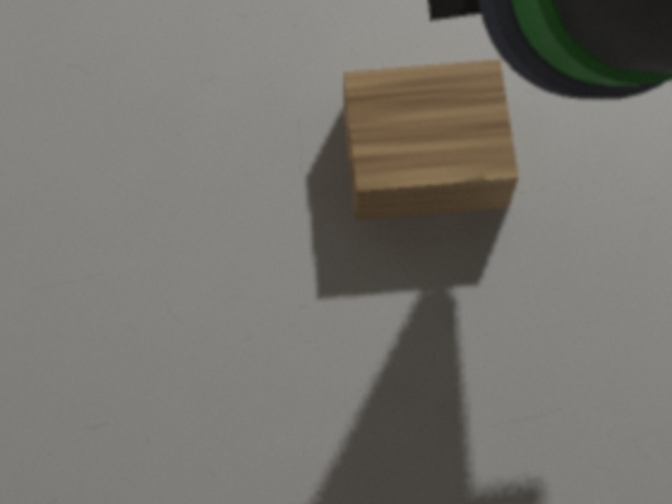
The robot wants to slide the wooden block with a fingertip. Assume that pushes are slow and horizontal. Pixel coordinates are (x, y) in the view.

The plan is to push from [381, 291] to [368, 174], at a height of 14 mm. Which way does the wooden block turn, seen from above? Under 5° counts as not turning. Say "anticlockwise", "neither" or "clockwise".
clockwise
